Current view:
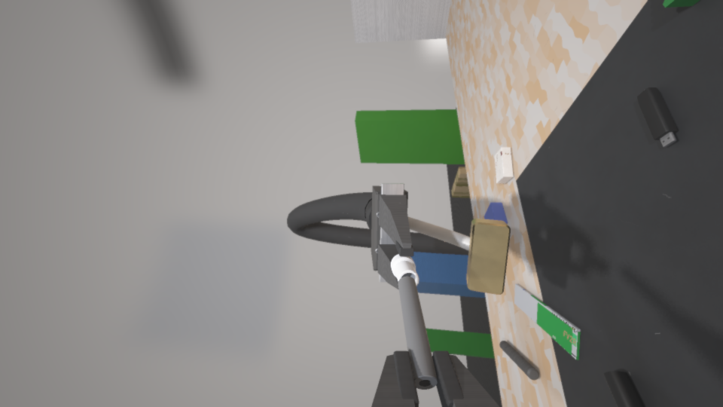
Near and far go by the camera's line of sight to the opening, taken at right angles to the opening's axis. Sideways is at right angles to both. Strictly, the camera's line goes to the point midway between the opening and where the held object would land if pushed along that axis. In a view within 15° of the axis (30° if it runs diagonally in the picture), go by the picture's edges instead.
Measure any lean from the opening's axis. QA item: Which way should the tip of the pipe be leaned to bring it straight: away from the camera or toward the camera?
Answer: The tip should be leaned 17° away from the camera.
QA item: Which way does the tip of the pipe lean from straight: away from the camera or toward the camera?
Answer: The tip leans 17° toward the camera.
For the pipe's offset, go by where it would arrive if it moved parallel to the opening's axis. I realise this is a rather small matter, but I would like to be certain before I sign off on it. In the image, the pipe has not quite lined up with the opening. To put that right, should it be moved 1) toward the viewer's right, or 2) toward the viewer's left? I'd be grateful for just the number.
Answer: 1
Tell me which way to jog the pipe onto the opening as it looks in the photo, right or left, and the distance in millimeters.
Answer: Right, 1.5 millimeters
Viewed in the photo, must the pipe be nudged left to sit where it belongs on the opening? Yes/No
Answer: No
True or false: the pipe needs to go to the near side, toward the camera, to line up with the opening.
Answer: False
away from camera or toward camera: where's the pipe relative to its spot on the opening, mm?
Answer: toward camera, 6.1 mm
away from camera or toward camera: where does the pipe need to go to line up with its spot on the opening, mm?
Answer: away from camera, 6.1 mm
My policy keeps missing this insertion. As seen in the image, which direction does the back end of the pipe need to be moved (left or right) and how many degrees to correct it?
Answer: Right, 8 degrees
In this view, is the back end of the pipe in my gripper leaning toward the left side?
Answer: Yes
